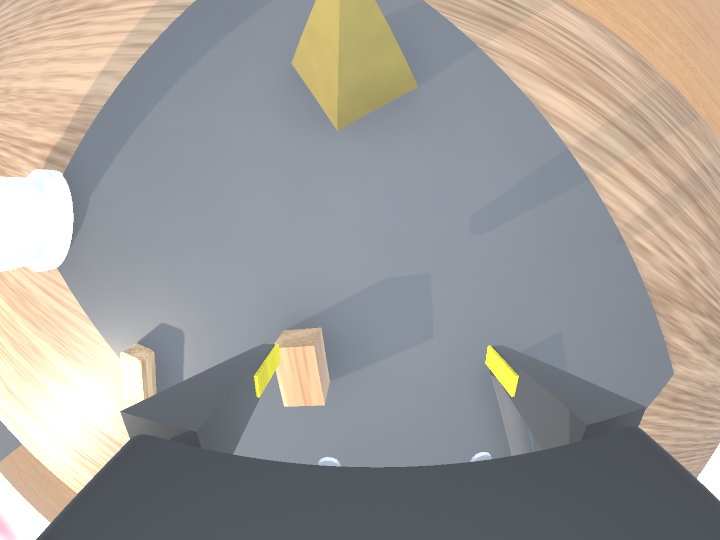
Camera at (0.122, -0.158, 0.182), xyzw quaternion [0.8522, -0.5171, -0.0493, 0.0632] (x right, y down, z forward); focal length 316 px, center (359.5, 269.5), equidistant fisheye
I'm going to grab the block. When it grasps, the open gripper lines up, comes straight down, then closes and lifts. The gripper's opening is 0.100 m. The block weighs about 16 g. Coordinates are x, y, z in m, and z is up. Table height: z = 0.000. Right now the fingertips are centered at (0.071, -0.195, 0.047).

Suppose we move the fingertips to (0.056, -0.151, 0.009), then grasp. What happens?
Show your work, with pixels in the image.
Open fingertips: (225, 313) and (389, 318)
Their height above the table: 0.009 m
Way in: clear.
Between the pads: nothing. They close 0.005 m to the side of it.
Answer: The fingers miss it, and close on air.

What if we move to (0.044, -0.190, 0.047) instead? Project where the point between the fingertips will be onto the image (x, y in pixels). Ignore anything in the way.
(350, 395)

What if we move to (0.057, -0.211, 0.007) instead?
(394, 358)

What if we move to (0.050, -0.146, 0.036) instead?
(279, 338)

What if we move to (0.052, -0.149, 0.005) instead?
(298, 319)

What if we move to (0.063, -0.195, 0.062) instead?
(377, 386)
